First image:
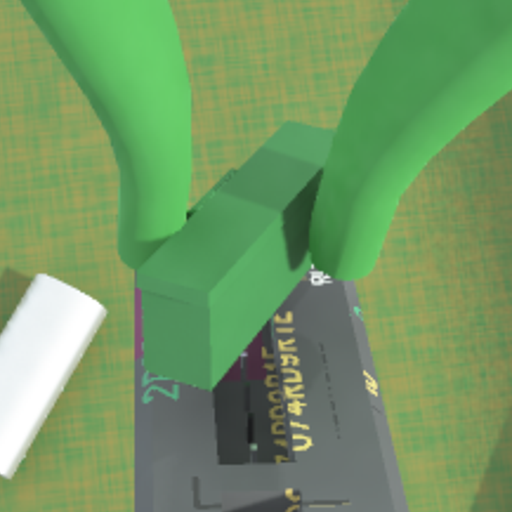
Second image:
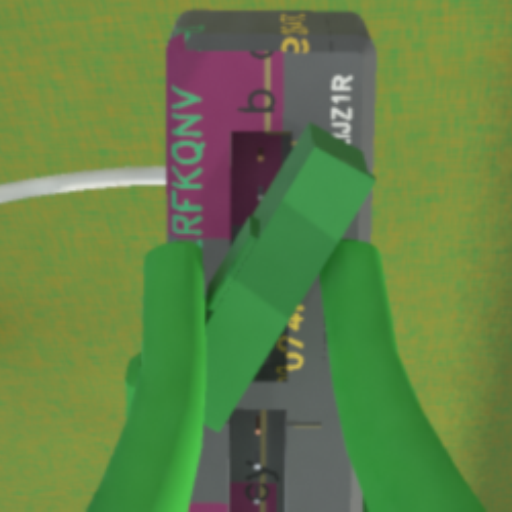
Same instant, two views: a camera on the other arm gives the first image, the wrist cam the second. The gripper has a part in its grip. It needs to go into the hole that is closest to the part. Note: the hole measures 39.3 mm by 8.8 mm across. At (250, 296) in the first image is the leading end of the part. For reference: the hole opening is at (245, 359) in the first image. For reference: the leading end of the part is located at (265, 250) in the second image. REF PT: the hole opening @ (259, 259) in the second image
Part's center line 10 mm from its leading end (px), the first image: (251, 228)
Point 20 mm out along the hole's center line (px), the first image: (247, 222)
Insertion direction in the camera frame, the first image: [0.00, 0.81, 0.58]
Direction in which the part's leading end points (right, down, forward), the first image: [0.00, 0.81, 0.58]
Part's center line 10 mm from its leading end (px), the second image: (265, 280)
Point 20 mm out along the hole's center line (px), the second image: (259, 320)
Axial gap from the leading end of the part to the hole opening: 0.0067 m
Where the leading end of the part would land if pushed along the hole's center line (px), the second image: (265, 233)
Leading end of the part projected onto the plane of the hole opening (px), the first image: (249, 340)
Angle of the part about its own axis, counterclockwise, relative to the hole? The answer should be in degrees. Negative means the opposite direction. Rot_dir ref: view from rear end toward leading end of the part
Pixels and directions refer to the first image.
-29.2
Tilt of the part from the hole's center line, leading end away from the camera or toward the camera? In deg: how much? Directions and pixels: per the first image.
0.0°
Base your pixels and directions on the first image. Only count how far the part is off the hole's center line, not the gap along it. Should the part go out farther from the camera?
No
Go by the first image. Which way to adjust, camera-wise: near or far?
Near.
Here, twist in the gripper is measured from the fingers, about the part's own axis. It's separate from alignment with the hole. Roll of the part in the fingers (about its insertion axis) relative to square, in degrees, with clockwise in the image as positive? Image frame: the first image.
29.3°
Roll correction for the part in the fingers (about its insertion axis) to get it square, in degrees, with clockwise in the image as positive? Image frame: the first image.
-29.3°
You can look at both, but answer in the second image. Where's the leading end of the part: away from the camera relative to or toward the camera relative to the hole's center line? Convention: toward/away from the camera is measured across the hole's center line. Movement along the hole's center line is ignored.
Toward
